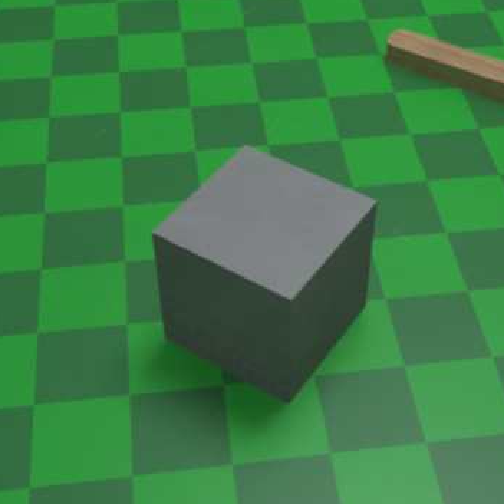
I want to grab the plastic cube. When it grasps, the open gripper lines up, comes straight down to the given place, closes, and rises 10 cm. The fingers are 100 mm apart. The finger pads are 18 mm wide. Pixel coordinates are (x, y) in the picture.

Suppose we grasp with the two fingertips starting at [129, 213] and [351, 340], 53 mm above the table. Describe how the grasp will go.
It's held firmly, and lifts cleanly.
